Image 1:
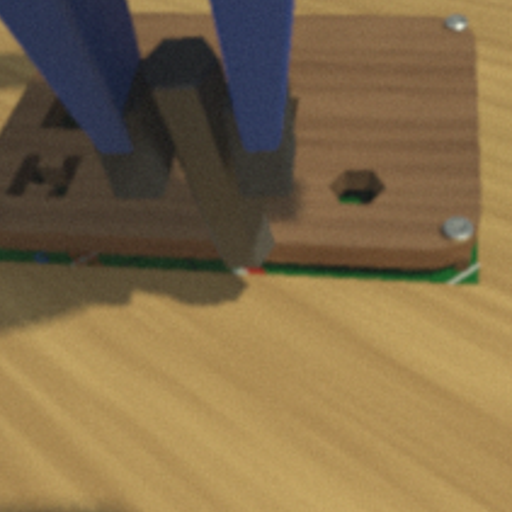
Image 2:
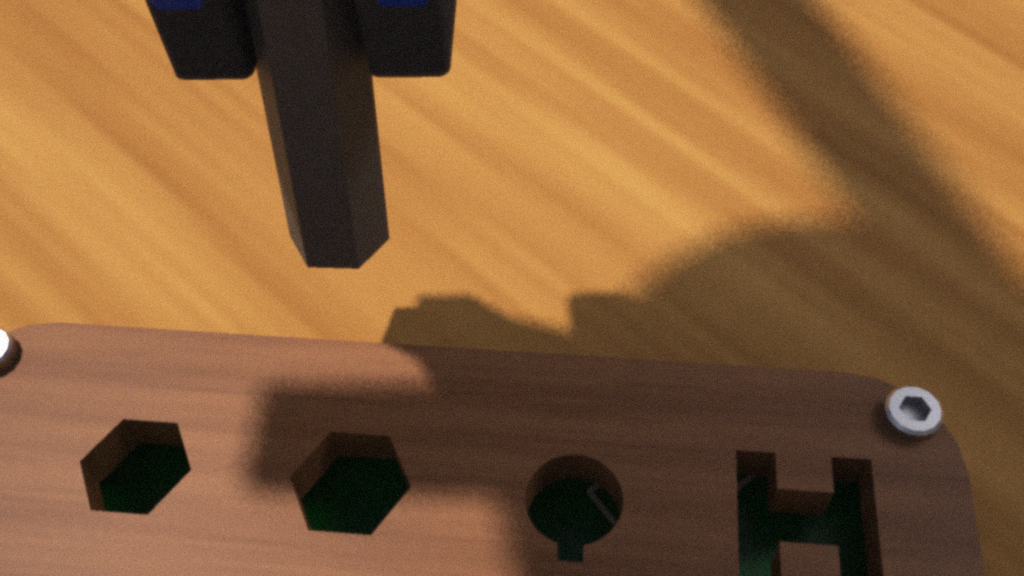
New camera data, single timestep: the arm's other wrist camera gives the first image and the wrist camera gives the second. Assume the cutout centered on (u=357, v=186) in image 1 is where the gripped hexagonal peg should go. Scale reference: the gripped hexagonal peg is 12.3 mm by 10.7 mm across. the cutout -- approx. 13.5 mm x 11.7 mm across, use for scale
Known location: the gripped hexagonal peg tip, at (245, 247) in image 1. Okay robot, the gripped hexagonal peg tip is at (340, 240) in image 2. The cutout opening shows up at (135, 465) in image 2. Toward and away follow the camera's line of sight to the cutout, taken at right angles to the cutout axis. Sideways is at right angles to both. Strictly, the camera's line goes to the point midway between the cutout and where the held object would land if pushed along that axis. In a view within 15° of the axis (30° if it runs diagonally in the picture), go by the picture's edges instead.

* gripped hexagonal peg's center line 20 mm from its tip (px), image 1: (222, 182)
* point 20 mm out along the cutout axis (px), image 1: (356, 114)
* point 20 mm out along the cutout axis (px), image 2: (68, 377)
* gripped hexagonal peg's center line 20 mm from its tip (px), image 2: (319, 108)
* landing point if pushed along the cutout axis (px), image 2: (351, 280)
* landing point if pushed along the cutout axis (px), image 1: (251, 274)
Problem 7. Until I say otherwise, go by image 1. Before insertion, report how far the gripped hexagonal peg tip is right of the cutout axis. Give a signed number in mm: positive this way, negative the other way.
-25.4
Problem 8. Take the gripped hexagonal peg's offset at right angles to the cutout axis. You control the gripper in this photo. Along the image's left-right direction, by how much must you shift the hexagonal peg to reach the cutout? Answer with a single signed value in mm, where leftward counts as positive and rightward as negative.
-25.4 mm
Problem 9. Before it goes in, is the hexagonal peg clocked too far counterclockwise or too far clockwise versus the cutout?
counterclockwise
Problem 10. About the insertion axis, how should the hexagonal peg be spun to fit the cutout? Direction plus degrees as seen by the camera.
CW 4°
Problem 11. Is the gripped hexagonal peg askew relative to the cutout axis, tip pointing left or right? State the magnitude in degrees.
4 degrees right
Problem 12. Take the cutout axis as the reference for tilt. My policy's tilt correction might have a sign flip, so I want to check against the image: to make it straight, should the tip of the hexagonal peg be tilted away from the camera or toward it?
The tip should be tilted toward the camera.
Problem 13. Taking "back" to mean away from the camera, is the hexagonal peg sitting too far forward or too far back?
too far forward
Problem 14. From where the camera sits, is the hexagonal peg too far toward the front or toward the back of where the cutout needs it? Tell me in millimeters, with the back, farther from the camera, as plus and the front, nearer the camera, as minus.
-23.5 mm
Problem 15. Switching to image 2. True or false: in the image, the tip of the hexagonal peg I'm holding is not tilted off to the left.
False
